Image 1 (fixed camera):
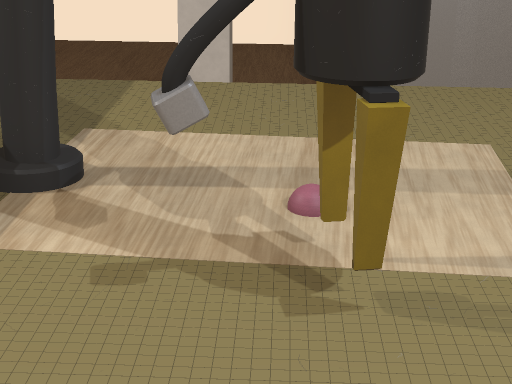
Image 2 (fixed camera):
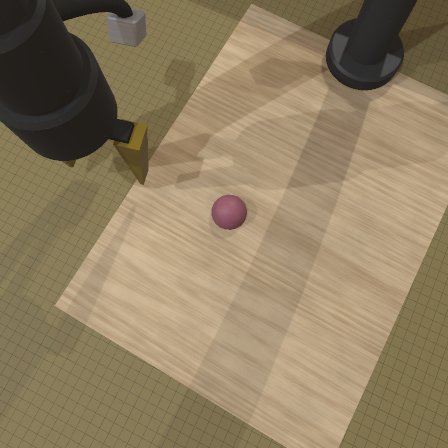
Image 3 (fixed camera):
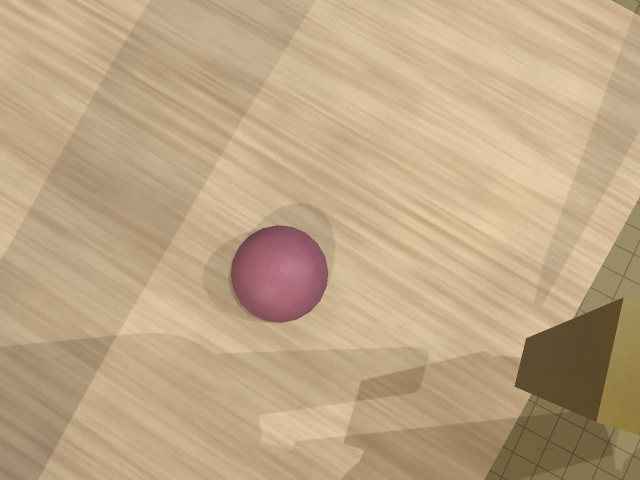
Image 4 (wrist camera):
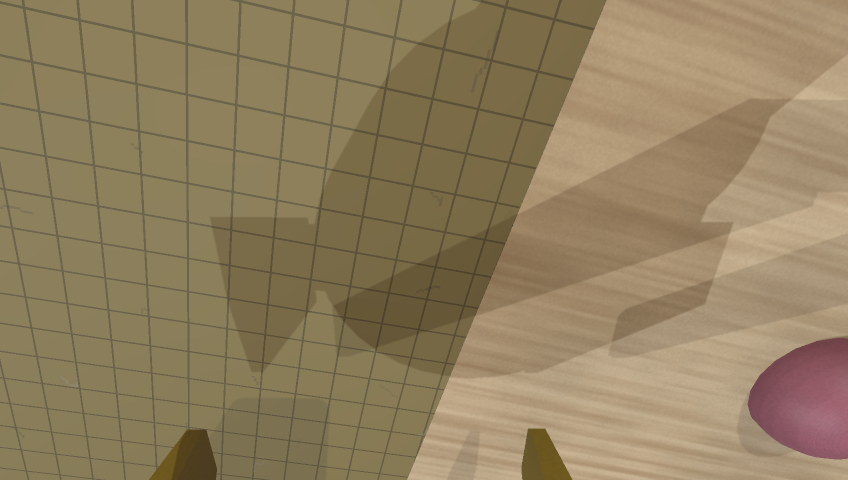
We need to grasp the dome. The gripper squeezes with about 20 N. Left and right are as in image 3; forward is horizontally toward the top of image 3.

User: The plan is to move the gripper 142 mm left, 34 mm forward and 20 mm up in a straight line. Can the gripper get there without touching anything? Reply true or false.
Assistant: true
